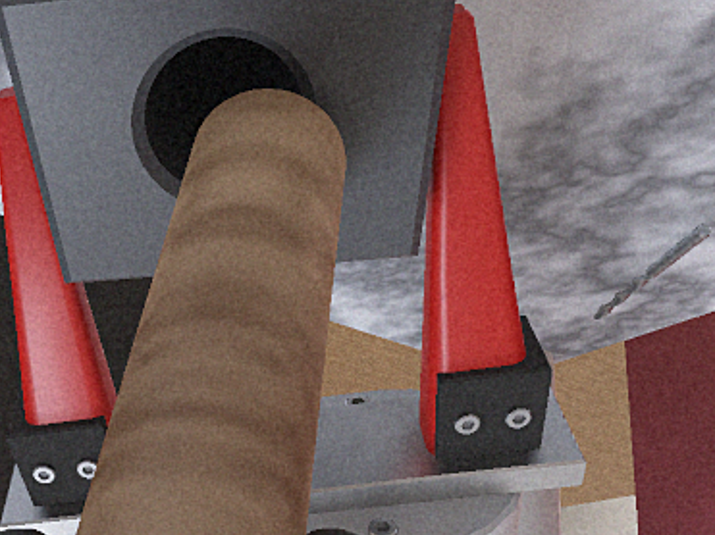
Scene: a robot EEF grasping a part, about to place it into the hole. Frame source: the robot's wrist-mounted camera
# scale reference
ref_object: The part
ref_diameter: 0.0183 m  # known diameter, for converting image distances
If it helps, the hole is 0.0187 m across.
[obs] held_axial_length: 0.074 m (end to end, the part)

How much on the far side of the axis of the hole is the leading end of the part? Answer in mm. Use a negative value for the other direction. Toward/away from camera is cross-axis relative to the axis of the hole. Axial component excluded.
+4.5
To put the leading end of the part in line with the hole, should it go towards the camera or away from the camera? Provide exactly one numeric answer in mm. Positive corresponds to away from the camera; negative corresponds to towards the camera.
-4.5
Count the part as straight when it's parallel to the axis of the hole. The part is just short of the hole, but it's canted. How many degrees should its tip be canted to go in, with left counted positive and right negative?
+9°
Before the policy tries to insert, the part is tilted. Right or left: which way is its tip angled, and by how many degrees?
Right, 9 degrees
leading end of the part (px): (267, 166)
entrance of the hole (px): (223, 126)
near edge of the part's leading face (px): (264, 88)
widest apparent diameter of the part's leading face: 153 px
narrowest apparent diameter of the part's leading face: 143 px
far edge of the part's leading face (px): (270, 232)
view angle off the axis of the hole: 29 degrees
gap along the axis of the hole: 1.6 mm
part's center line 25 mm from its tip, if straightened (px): (279, 302)
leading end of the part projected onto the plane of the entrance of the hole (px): (267, 158)
